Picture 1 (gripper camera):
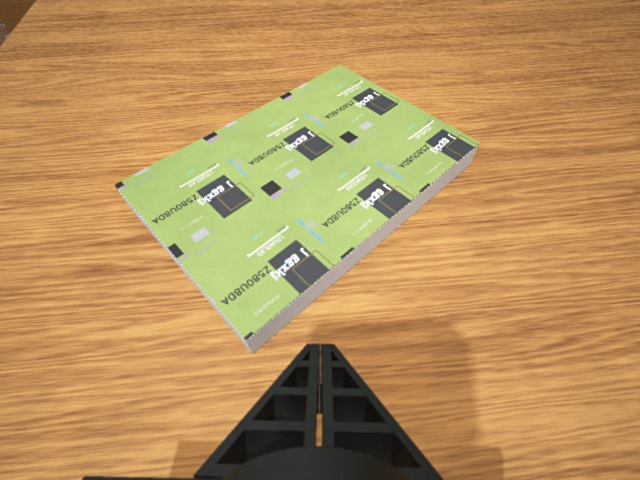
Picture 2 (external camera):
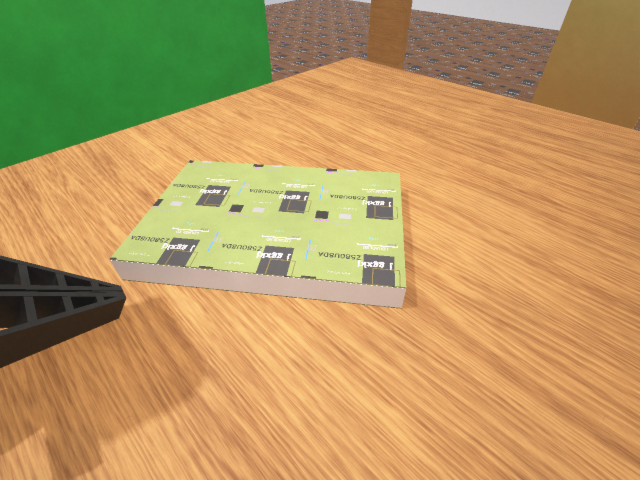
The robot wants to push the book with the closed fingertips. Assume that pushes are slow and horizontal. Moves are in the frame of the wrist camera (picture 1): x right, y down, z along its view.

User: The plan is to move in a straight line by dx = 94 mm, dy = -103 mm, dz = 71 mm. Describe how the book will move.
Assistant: It slides along with almost no turn.

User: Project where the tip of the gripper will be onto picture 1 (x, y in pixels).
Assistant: (468, 157)
